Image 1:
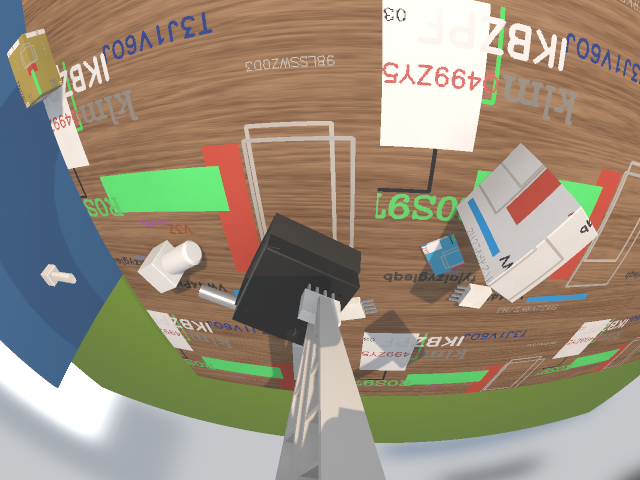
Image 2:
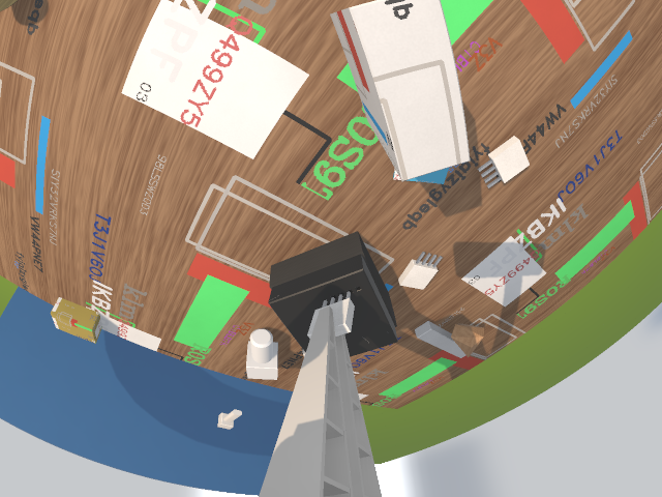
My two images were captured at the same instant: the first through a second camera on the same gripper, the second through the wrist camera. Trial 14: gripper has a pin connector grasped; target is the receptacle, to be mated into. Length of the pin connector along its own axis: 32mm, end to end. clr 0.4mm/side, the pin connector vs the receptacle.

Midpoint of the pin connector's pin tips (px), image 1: (321, 289)
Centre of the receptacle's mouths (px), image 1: (329, 292)
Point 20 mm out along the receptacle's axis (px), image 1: (329, 315)
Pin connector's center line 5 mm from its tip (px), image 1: (321, 294)
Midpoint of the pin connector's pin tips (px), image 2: (337, 297)
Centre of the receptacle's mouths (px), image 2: (345, 293)
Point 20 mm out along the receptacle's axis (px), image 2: (346, 317)
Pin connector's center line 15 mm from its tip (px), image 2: (333, 313)
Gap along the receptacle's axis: 1.0 mm
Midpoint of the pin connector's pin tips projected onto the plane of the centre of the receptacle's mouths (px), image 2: (337, 296)
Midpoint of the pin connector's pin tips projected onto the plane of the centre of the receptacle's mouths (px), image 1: (321, 288)
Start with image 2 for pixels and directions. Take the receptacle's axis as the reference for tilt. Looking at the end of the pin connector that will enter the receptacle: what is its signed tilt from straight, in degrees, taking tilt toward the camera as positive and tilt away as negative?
-4°
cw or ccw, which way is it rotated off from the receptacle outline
ccw
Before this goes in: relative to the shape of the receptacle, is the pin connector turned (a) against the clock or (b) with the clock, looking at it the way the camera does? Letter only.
a
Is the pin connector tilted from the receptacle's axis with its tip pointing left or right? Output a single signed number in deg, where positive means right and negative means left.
8
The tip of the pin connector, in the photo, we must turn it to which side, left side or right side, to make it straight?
left
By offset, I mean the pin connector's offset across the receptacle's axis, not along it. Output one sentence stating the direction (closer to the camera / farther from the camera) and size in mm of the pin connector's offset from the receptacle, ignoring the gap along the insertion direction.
The pin connector is 1.8 mm farther from the camera.
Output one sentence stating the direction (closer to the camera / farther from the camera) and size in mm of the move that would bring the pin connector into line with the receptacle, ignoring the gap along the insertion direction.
Move it 1.8 mm closer to the camera.
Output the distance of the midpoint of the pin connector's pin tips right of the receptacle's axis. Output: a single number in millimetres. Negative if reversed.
-5.0
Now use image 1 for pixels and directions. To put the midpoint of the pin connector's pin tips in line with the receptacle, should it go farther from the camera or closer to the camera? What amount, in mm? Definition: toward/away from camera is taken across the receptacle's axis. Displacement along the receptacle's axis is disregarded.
Farther, 2.8 mm
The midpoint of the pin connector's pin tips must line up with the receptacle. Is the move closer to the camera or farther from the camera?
Farther
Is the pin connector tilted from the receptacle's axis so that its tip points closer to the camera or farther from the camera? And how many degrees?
Farther, 9°
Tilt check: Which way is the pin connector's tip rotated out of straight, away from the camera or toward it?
The tip is rotated 9° away from the camera.
